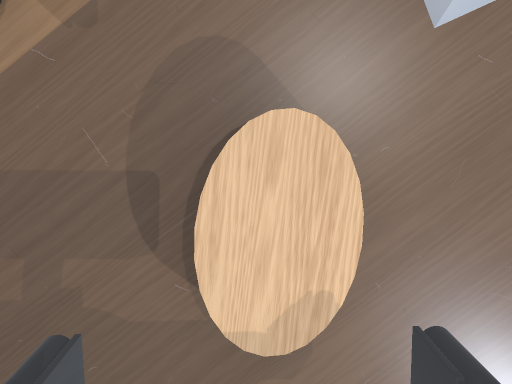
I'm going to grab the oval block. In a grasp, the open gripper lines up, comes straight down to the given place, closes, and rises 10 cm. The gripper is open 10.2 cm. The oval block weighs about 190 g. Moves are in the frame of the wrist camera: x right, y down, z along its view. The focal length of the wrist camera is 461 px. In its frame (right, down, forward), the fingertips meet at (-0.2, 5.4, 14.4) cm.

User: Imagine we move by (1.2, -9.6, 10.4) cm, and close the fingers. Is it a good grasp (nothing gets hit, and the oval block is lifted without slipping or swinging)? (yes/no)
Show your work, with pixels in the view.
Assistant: Open fingertips: (179, 114) and (369, 112)
Their height above the table: 1.0 cm
Way in: clear.
The fingers overlap it by 2.8 cm from their tips.
They only catch its edge, so the first finger pushes it aside.
Answer: no
